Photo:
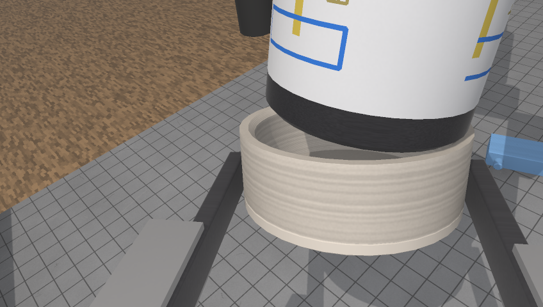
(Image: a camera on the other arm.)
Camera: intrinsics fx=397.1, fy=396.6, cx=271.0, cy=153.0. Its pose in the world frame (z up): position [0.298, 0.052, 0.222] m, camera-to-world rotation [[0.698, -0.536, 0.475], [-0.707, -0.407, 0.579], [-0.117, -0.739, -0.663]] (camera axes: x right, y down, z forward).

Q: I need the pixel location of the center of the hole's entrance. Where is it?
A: (350,121)
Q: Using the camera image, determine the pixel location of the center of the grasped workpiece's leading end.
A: (362,108)
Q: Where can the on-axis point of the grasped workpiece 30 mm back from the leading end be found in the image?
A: (382,11)
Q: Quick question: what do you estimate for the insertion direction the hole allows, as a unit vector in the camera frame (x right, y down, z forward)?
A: [0.04, 0.93, 0.36]
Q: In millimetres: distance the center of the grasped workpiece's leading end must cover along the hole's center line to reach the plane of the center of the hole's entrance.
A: 5.7 mm
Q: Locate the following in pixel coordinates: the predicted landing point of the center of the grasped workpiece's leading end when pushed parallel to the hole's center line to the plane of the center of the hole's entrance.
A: (361,124)
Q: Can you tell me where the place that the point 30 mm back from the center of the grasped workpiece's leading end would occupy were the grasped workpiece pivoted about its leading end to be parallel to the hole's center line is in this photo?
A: (366,10)
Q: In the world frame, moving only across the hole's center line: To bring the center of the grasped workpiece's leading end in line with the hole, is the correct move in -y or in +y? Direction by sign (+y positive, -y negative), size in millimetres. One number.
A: 4.7
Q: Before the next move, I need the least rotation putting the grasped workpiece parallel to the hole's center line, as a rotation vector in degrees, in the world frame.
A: [-10, 1, 3]
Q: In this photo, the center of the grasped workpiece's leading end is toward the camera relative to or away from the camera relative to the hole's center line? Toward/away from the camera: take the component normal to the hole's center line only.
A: toward
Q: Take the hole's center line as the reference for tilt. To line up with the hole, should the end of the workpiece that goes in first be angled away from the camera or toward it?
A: toward
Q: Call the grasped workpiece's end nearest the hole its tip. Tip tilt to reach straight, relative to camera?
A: 7° toward the camera.
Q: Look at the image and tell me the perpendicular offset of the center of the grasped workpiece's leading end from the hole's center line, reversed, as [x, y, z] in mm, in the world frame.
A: [0.3, 4.7, -1.1]
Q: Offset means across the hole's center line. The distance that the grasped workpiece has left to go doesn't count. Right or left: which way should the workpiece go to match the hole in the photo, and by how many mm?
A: Left, 3.6 mm
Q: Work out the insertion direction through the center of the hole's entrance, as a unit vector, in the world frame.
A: [-0.30, -0.20, -0.93]
